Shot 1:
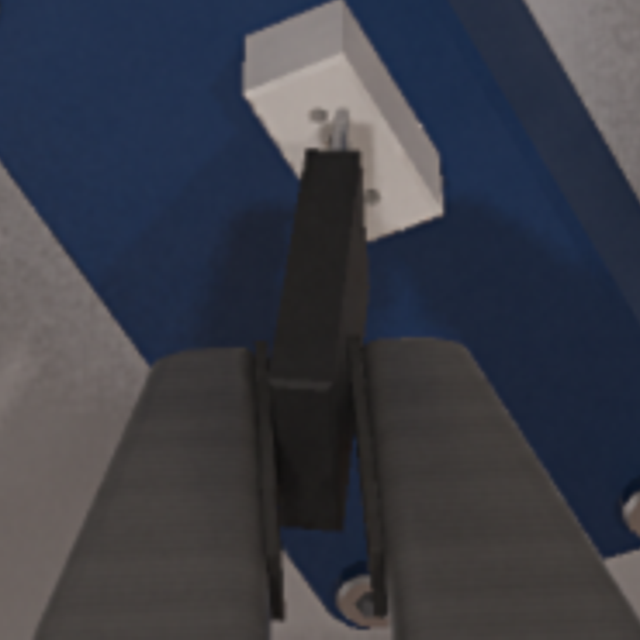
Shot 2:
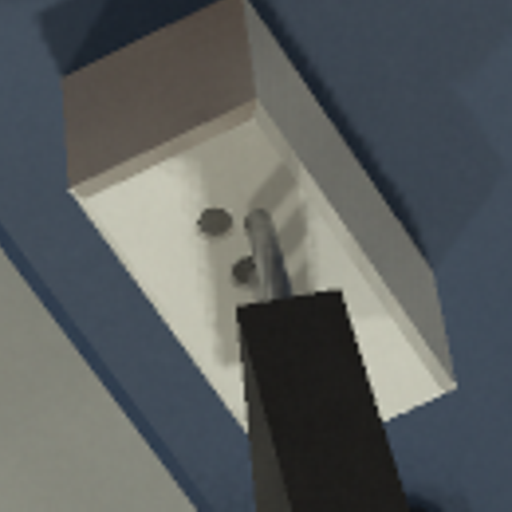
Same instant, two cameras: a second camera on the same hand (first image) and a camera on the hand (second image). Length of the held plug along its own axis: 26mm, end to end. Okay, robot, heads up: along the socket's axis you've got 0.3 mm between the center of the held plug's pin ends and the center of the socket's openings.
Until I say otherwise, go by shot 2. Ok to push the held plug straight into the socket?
No. Tilt the held plug's back end 5.5° left, pivoting on its tip. Roll it 24.1° counterclockwise, as seen from its back end. Then slide it straight in.
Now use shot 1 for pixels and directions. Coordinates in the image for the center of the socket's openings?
(344, 157)
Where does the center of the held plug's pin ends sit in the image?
(345, 159)
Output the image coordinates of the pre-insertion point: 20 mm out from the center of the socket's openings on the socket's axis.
(349, 378)
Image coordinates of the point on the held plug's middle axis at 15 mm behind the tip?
(325, 315)
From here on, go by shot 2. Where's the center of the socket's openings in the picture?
(267, 297)
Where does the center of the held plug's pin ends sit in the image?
(265, 304)
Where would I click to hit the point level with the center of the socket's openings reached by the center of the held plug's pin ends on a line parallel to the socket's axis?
(264, 298)
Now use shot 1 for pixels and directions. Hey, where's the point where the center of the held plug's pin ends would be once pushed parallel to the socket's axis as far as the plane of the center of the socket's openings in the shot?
(345, 157)
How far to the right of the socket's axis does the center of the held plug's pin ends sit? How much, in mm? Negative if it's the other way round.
0.1
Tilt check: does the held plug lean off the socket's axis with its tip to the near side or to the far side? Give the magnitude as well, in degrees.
1.0° to the far side
